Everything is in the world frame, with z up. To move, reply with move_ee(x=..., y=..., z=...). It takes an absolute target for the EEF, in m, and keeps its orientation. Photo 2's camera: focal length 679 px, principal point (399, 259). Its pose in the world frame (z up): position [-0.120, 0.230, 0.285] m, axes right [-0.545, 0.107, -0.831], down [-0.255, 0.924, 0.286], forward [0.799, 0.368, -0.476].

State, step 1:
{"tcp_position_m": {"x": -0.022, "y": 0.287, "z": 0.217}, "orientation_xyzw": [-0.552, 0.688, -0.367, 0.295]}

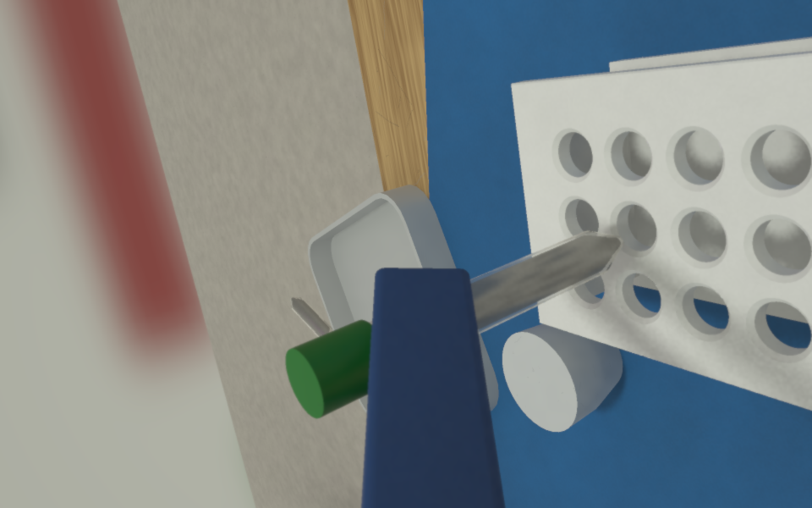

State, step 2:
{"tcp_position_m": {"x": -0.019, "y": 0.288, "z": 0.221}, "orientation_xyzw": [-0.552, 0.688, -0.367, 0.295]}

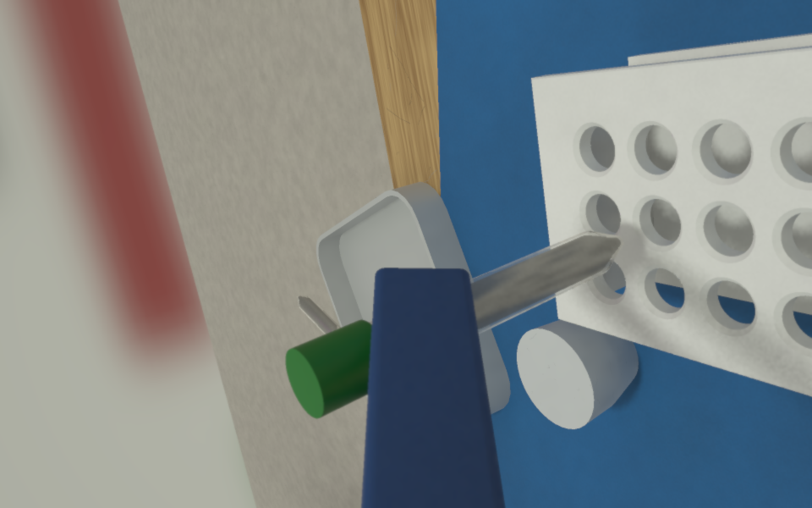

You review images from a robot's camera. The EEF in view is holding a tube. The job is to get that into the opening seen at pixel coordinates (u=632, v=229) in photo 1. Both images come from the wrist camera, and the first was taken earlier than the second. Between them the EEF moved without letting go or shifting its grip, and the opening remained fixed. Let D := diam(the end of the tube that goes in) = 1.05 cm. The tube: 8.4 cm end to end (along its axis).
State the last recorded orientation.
[-0.552, 0.688, -0.367, 0.295]

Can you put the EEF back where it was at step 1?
move_ee(x=-0.022, y=0.287, z=0.217)
